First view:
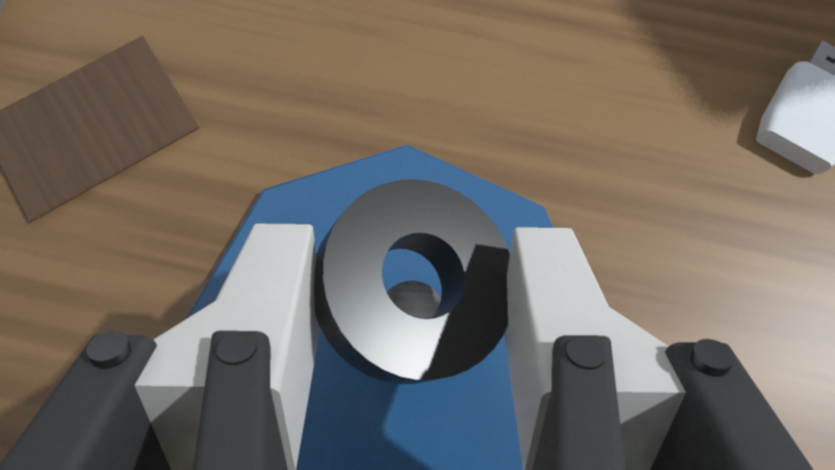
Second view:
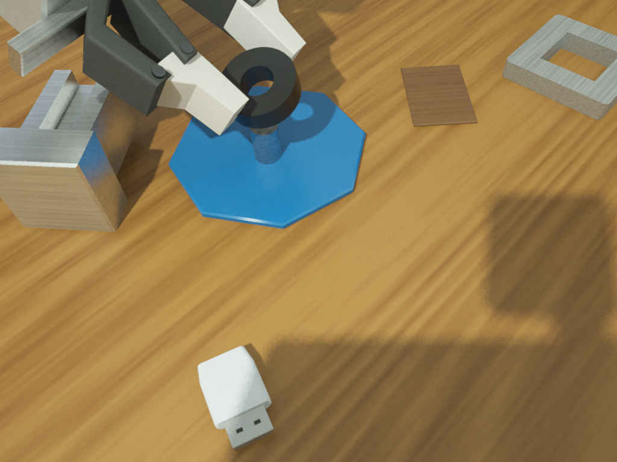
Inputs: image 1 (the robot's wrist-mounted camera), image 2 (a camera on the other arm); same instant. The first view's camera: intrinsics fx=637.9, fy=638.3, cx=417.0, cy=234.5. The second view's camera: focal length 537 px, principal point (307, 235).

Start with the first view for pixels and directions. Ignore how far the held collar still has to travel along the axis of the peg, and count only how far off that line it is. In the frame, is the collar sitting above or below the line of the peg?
Above
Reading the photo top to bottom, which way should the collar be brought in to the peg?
Toward the bottom
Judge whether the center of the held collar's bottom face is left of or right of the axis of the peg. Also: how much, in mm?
Left, 1.5 mm
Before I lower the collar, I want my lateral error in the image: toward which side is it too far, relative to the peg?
The left.
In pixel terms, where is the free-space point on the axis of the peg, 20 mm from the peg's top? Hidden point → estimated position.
(412, 290)
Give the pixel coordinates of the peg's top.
(412, 311)
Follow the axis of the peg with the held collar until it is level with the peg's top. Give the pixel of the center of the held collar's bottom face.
(404, 305)
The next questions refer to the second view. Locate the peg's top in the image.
(263, 125)
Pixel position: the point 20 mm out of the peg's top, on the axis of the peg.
(258, 88)
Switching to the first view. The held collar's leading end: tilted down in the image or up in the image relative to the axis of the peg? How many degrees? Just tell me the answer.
Down, 0.5 degrees
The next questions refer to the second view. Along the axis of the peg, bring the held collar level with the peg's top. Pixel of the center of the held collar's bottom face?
(267, 124)
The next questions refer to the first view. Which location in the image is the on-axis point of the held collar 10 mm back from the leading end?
(424, 275)
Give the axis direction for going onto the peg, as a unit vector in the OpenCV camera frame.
[-0.01, 0.29, 0.96]
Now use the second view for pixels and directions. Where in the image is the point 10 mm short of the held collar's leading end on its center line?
(256, 80)
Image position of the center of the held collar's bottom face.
(263, 94)
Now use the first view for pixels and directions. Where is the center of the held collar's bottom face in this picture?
(403, 288)
